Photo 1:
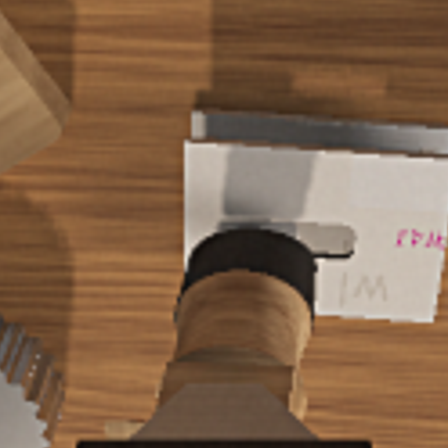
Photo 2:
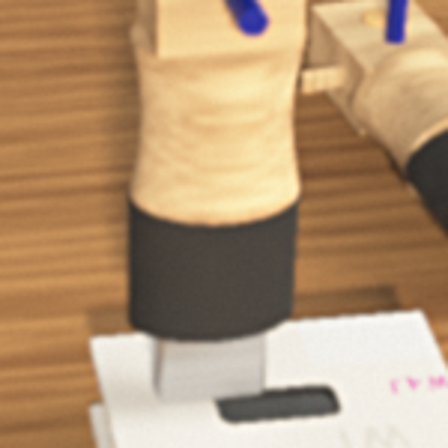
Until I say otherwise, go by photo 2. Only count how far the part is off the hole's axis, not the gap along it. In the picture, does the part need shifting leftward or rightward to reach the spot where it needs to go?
It needs shifting rightward.
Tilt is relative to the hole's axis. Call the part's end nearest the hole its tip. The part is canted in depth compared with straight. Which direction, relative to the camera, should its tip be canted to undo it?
Away from the camera
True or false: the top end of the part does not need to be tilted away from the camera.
True
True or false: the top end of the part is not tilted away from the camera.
False
